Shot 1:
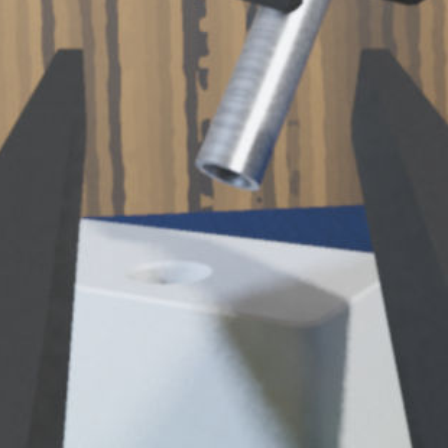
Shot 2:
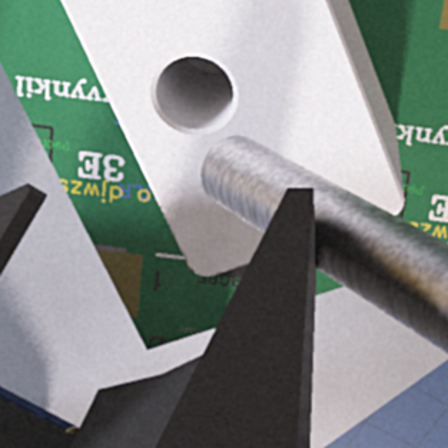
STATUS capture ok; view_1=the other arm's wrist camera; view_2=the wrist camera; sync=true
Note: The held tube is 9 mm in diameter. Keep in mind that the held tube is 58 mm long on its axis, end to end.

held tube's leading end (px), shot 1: (227, 175)
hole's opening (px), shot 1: (168, 272)
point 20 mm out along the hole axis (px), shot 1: (163, 121)
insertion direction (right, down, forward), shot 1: [0.03, 1.00, 0.01]
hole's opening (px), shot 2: (194, 94)
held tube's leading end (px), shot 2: (233, 170)
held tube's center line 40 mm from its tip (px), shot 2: (428, 285)
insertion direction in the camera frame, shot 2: [-0.01, -0.38, 0.92]
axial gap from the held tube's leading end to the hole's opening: 12.7 mm
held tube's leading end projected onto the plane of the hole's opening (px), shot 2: (241, 132)
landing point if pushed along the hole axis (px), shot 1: (230, 271)
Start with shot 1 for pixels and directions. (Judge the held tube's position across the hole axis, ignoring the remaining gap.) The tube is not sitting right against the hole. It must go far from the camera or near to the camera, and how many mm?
Far from the camera, by 0.6 mm.
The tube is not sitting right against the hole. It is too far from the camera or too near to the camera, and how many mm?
Too near to the camera, by 0.6 mm.
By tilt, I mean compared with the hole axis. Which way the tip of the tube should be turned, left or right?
It should be turned to the right.
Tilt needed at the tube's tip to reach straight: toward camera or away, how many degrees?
Away, 24°
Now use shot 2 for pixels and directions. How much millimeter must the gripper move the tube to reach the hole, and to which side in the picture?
7.5 mm to the left
